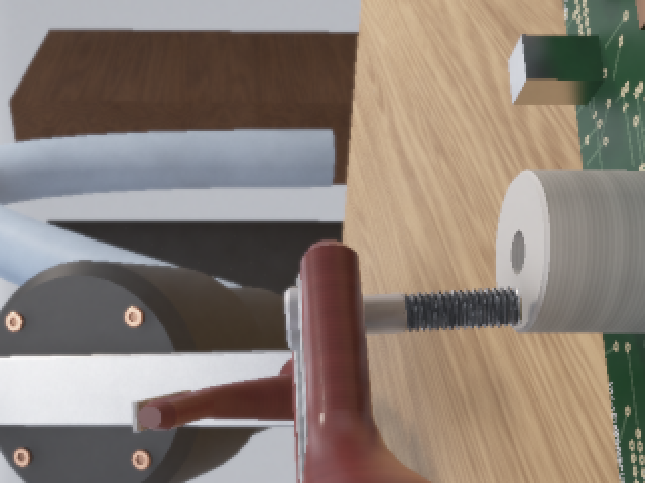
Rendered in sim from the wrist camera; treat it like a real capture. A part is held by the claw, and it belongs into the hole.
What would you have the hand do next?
Swing the part's back end 3.6 degrees toward the top of the picture and 5.8 degrees toward the viewer, pivoting on its tip. Move the part 5.2 mm toward the top of the picture and 4.7 mm away from the viewer. Then slide it straight in.
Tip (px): [518, 306]
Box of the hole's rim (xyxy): [511, 230, 524, 274]
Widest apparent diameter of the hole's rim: 44 px
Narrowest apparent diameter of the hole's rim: 14 px
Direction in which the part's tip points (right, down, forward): [1.00, -0.06, -0.07]
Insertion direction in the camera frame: [1.00, 0.00, 0.04]
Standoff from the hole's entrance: 1.3 mm
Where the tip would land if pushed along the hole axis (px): [531, 306]
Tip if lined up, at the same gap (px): [504, 252]
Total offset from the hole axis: 7.0 mm
